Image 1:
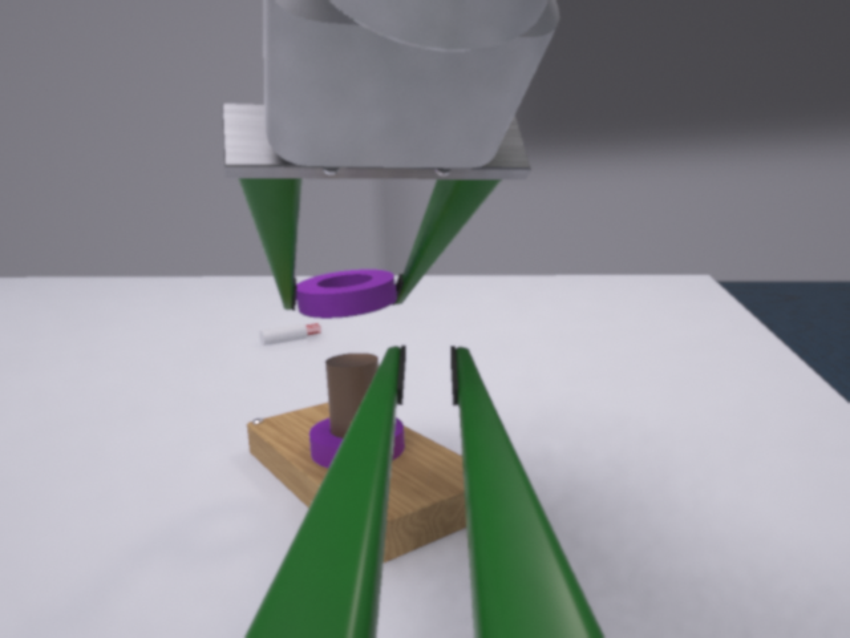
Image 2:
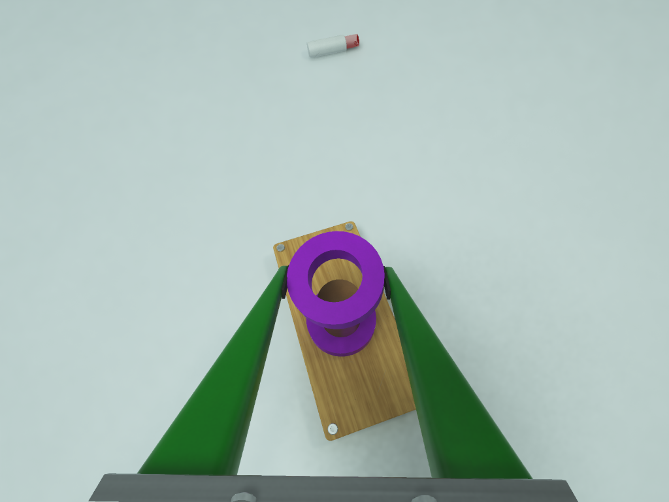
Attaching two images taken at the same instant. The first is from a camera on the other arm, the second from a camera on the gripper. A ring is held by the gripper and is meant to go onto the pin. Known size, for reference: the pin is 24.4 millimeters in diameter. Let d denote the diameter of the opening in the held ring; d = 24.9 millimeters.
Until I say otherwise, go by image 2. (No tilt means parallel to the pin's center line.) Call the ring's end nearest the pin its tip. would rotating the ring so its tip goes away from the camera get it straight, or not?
no

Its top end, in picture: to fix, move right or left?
right

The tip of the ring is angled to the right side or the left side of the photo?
It is angled to the right side.
